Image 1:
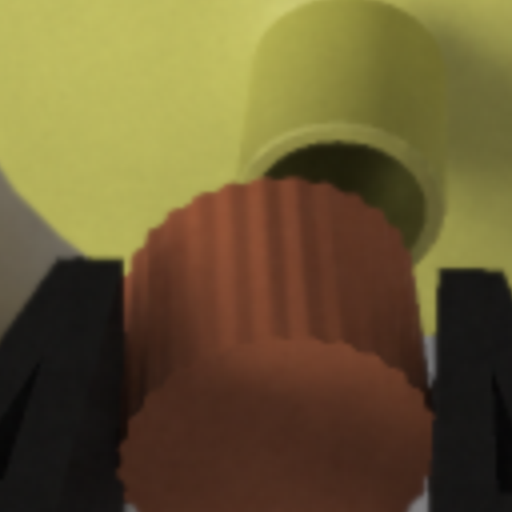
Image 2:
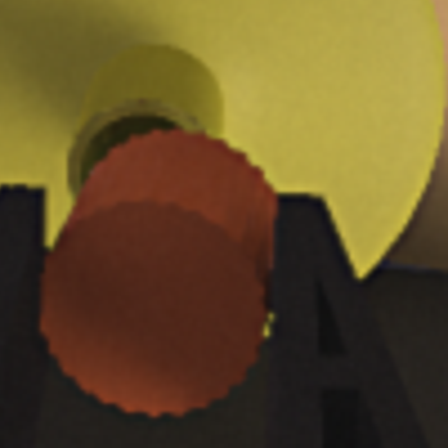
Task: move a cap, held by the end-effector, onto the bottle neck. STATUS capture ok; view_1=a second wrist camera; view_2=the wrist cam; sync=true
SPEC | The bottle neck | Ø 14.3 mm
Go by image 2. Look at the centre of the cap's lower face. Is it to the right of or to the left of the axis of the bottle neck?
right

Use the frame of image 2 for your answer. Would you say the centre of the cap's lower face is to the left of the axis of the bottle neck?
no

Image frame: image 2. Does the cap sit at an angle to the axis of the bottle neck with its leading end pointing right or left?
right
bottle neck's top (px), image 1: [339, 210]
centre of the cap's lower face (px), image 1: [269, 292]
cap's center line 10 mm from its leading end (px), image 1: [276, 411]
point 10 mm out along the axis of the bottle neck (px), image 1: [331, 316]
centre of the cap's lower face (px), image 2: [180, 228]
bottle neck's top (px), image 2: [143, 173]
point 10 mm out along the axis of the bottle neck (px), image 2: [134, 224]
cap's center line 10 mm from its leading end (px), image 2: [159, 285]
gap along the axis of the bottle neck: 8.8 mm
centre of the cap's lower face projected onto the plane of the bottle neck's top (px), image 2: [185, 183]
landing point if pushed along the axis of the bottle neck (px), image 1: [279, 199]
